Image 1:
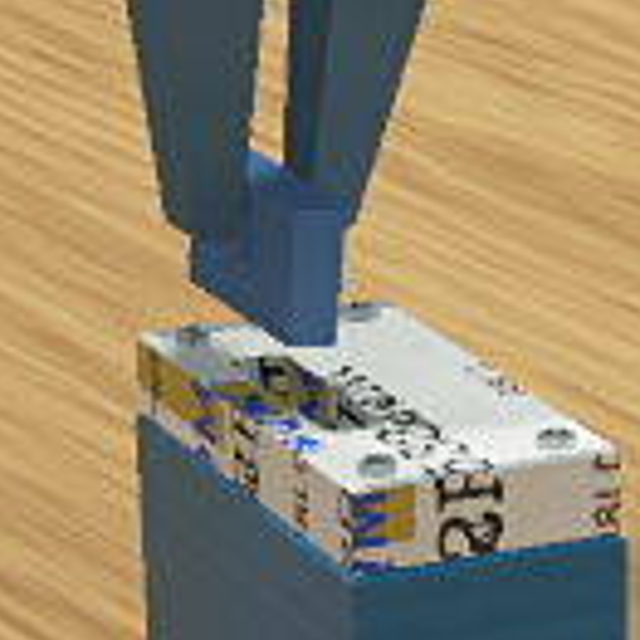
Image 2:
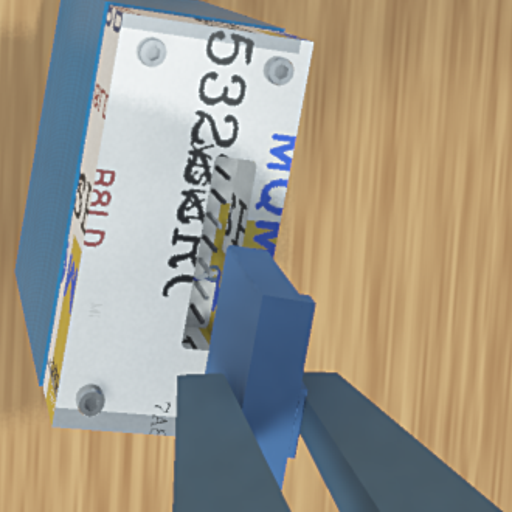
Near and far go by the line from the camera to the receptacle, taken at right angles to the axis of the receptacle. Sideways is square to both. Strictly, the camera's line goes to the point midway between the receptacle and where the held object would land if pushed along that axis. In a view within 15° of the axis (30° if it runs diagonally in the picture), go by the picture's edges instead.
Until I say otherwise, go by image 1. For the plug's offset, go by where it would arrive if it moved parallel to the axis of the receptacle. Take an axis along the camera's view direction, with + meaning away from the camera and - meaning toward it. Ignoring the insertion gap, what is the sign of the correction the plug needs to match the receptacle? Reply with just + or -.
-

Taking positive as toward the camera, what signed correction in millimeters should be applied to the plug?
+10.2 mm

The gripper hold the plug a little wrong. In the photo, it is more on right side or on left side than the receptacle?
Left side

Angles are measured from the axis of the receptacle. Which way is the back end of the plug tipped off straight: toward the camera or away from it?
The back end is tipped away from the camera.

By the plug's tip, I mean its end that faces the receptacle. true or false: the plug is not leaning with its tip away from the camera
true

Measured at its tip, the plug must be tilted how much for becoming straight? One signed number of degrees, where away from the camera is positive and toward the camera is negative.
+3°

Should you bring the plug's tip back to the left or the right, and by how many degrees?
The right, 7°
